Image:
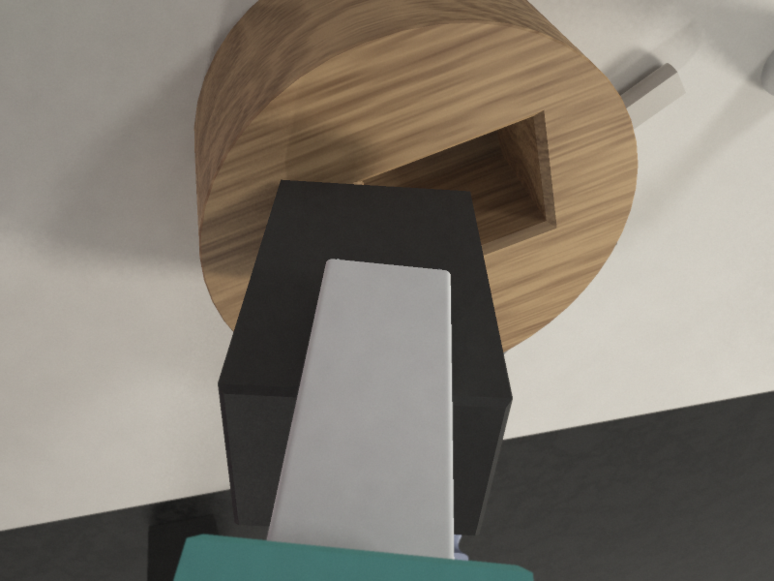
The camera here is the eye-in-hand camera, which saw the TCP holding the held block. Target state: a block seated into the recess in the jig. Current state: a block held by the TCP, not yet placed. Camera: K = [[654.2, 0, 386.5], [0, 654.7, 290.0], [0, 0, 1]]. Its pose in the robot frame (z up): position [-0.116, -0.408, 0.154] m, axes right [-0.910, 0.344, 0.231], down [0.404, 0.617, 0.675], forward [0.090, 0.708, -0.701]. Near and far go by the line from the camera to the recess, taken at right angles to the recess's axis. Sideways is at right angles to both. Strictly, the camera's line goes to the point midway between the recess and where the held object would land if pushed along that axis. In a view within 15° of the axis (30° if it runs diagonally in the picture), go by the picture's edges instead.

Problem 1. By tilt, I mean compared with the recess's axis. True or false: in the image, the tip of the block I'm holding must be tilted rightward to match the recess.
False

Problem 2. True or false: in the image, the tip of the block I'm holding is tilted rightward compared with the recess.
True

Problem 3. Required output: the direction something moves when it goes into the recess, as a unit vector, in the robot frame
[0.00, 0.00, -1.00]

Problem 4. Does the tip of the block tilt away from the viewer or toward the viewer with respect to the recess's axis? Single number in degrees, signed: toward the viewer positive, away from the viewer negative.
-12.5

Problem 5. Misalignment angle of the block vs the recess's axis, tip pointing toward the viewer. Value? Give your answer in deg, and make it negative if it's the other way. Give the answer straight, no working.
-12.5

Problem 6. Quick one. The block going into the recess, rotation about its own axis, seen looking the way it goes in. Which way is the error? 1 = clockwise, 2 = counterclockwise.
1

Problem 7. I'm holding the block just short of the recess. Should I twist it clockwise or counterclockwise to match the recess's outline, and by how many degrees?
Counterclockwise, 20.3 degrees.

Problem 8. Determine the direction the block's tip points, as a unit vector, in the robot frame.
[-0.17, 0.22, -0.96]

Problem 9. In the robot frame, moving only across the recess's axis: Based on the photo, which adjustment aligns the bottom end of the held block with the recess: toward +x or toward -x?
-x

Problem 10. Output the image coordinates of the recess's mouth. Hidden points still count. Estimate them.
[462, 207]

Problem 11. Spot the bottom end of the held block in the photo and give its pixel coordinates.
[372, 246]

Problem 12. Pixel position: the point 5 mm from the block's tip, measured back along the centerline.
[371, 257]

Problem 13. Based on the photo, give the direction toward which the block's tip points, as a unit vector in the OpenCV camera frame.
[0.01, -0.59, 0.81]

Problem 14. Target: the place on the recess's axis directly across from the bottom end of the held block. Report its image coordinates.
[473, 227]
